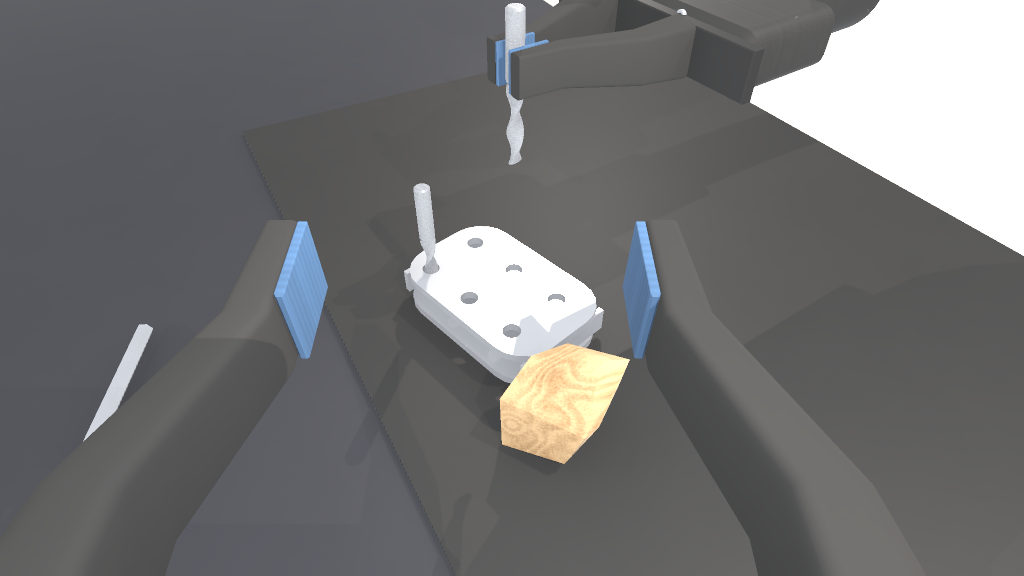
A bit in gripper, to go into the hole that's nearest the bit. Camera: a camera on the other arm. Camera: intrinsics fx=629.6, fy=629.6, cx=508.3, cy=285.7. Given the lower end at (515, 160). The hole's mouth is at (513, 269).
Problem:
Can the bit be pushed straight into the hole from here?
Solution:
Yes. It's lined up and straight, so push it straight in.

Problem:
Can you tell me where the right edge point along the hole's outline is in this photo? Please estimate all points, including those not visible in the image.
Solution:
(522, 269)

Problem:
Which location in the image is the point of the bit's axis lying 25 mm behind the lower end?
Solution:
(515, 109)

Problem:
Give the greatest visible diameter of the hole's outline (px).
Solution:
17 px

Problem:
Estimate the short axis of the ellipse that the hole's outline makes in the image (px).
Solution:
11 px

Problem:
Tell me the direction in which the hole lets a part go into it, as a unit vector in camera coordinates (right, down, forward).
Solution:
[0.00, 0.73, 0.68]

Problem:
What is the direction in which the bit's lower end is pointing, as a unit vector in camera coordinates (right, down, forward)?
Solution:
[0.00, 0.73, 0.69]

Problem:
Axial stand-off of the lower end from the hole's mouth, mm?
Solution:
65.3 mm

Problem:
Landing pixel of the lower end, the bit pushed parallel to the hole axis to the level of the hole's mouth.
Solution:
(514, 269)

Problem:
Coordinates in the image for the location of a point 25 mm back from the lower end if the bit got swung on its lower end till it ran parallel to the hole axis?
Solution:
(515, 109)
